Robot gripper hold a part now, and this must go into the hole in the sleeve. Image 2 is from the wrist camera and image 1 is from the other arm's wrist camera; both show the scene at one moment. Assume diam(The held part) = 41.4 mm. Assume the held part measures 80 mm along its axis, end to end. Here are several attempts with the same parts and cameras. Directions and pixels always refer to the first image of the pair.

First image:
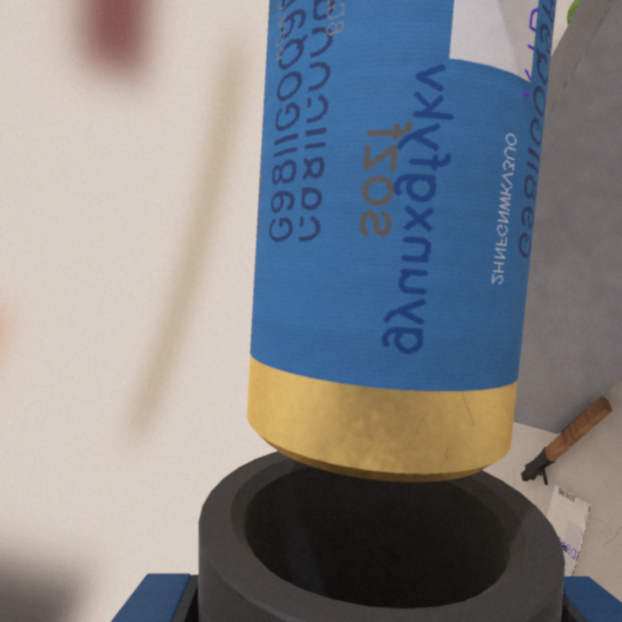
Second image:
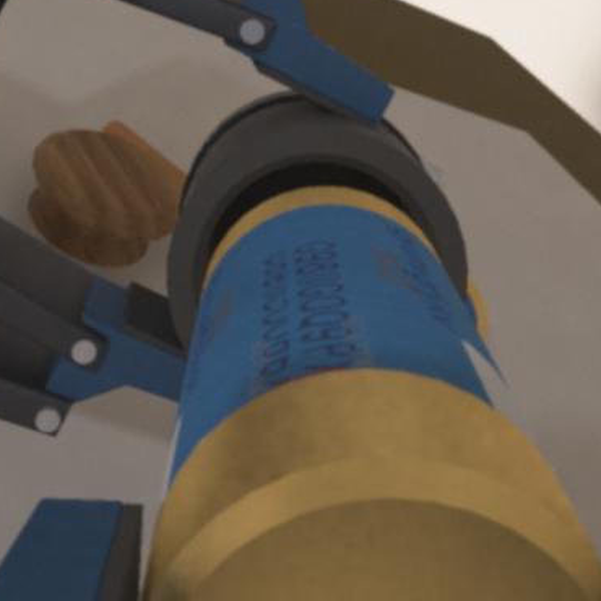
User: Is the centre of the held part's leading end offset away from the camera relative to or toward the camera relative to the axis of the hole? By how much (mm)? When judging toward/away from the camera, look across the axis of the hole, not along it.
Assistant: Away, 0.1 mm

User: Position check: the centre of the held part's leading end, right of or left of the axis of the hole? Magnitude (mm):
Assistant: Left, 0.3 mm

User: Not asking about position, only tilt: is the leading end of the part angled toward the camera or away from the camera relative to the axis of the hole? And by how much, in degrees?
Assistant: Toward, 1 degree
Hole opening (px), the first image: [372, 504]

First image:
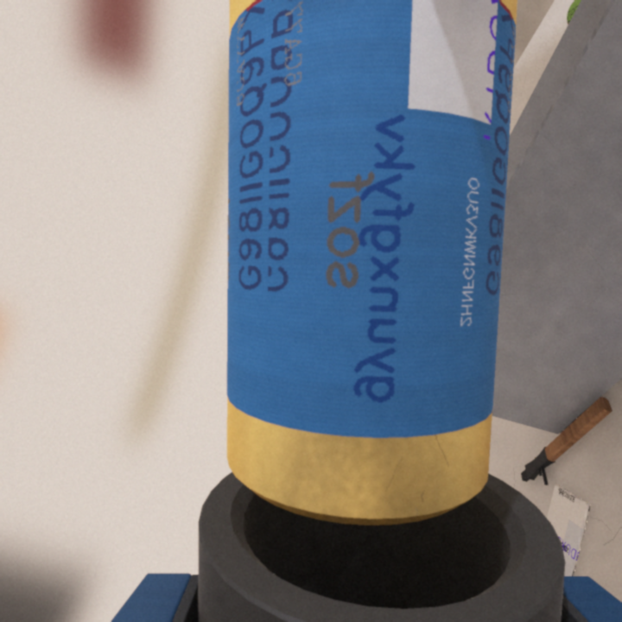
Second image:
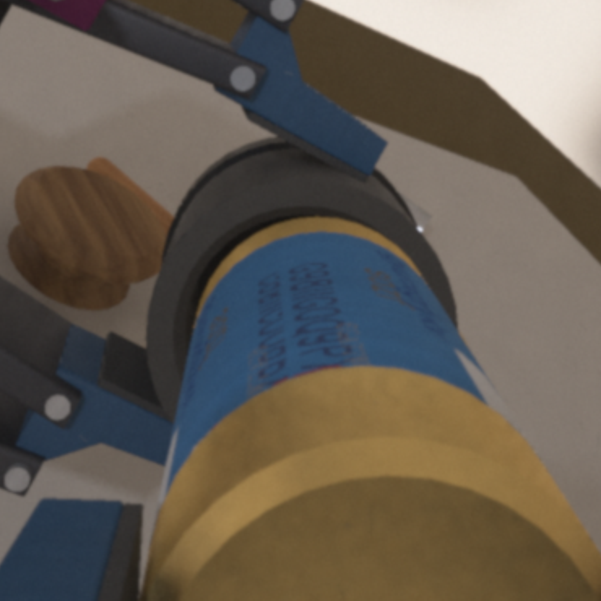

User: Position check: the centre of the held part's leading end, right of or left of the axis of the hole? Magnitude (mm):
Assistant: Left, 3.3 mm

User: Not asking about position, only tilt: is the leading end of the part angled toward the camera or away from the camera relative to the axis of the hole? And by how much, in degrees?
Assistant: 0 degrees
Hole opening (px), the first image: [372, 504]
